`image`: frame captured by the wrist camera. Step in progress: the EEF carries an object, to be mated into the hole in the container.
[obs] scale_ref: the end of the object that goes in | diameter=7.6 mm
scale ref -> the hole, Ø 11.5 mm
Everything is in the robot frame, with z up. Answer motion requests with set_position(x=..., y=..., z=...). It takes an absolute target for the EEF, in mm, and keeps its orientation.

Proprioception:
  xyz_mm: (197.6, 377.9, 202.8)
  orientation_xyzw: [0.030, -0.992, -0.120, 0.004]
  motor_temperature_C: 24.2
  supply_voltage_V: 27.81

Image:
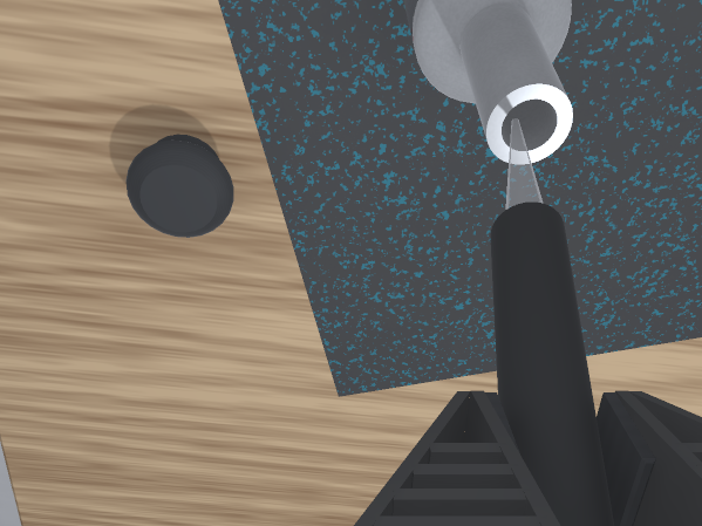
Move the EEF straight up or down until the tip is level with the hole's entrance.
set_position(x=197.6, y=377.9, z=201.2)

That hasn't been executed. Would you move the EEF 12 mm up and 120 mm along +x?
set_position(x=317.6, y=377.9, z=214.8)
